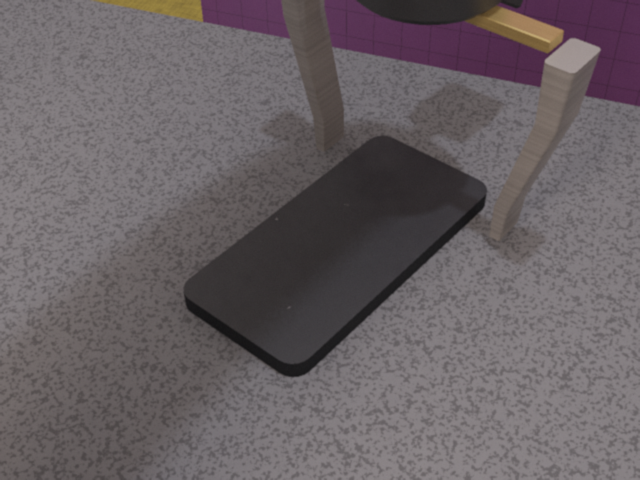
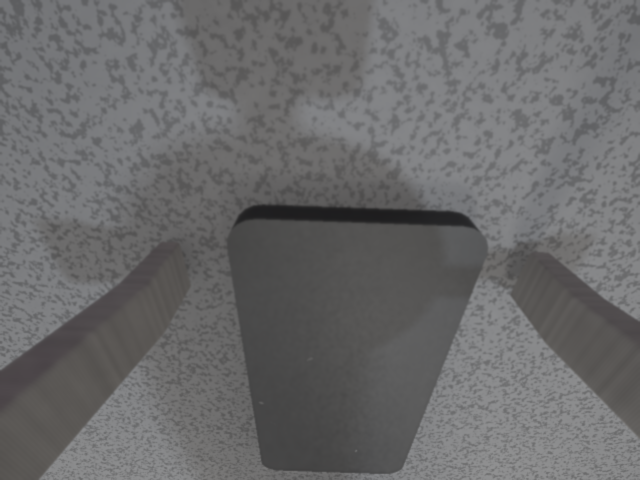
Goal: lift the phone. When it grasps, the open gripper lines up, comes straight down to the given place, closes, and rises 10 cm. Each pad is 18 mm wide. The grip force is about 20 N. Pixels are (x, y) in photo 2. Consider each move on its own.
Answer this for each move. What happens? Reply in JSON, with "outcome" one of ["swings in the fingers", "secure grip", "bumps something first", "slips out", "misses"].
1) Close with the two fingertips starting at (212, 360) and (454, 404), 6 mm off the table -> {"outcome": "secure grip"}
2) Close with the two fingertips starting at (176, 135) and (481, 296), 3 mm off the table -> {"outcome": "slips out"}
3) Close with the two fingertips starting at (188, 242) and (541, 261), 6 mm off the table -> {"outcome": "secure grip"}
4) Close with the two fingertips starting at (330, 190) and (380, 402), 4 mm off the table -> {"outcome": "bumps something first"}
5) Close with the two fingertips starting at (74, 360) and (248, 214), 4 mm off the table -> {"outcome": "bumps something first"}
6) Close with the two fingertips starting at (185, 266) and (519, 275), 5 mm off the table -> {"outcome": "secure grip"}
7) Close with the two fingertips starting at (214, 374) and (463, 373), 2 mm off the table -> {"outcome": "secure grip"}
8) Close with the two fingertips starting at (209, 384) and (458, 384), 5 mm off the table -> {"outcome": "secure grip"}
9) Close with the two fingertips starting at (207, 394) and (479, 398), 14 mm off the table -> {"outcome": "misses"}
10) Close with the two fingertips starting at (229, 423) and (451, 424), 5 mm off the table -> {"outcome": "secure grip"}
